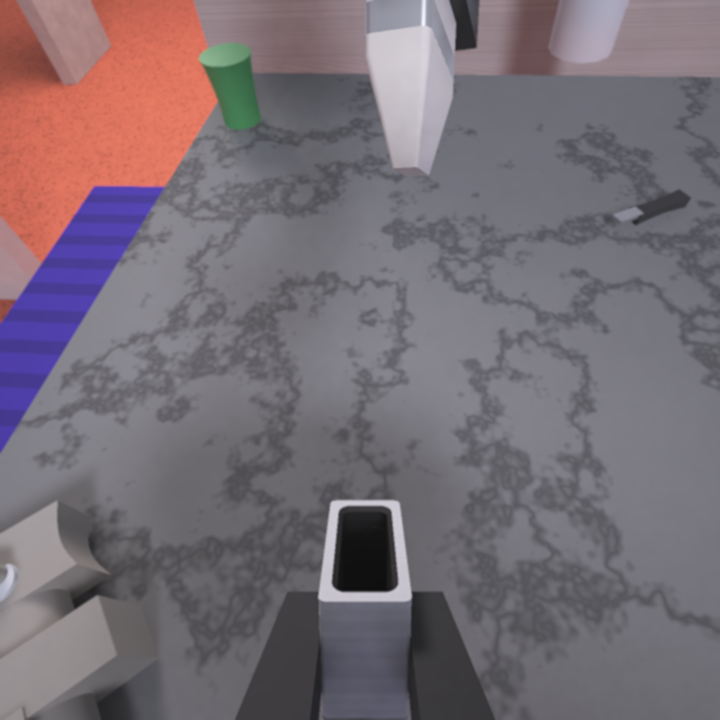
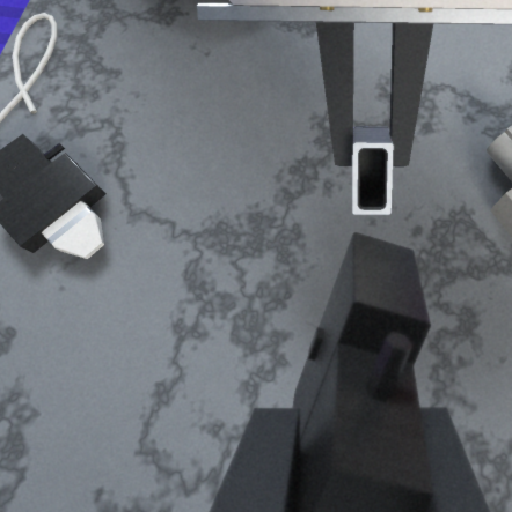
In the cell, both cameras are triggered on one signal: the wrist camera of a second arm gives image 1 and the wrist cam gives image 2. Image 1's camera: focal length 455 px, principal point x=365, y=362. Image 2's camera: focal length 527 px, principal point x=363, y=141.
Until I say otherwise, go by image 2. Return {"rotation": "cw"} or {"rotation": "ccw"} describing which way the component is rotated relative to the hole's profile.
{"rotation": "cw"}
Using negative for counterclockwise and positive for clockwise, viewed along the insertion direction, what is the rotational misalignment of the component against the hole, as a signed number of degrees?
+18.2°
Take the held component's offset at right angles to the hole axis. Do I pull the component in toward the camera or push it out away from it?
Pull it in toward the camera, 1.9 mm.
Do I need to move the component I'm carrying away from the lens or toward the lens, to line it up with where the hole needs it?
I need to move it toward the lens.
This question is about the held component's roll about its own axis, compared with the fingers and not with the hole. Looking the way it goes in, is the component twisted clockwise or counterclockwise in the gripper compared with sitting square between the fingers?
It's twisted clockwise in the gripper.
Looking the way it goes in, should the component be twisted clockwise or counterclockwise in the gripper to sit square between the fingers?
It should be twisted counterclockwise in the gripper.
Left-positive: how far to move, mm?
-7.6 mm
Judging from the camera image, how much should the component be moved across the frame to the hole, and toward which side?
7.6 mm toward the right
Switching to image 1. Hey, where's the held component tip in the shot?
x=411, y=172
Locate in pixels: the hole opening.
x=365, y=542
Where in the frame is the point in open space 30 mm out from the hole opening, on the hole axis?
x=365, y=396
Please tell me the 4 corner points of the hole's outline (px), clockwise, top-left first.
x=343, y=507, x=387, y=507, x=393, y=588, x=336, y=588
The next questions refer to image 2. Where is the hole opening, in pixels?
x=372, y=179
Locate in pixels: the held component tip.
x=352, y=271
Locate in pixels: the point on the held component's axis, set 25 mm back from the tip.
x=352, y=327
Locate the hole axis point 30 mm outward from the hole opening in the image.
x=375, y=209
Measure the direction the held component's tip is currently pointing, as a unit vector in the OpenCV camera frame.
[-0.02, -0.27, 0.96]
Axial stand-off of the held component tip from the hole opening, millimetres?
67.0 mm
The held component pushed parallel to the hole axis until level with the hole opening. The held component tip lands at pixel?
x=353, y=184
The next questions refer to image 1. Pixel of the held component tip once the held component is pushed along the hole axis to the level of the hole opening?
x=402, y=535
